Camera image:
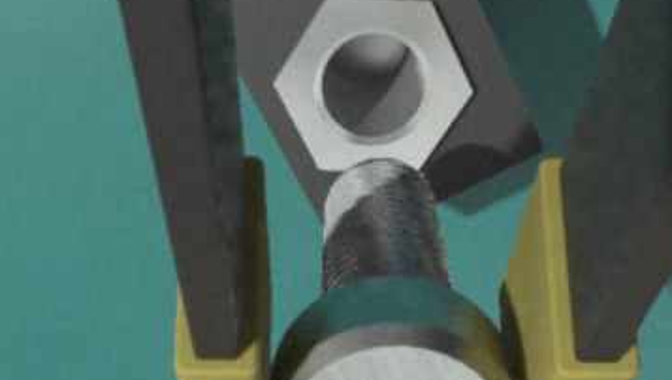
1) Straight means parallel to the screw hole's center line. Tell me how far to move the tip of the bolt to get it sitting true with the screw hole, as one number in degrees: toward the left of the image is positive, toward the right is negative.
2°
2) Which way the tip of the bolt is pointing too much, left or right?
It points too much to the right.
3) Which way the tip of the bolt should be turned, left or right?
It should be turned to the left.
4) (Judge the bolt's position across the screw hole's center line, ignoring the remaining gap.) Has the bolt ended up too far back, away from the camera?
Yes
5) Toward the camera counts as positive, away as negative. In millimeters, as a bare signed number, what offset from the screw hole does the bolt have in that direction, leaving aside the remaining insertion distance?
-12.0
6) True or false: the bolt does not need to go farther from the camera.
True
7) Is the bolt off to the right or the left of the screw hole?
It's off to the left.
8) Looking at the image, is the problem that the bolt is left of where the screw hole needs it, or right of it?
It's left of it.
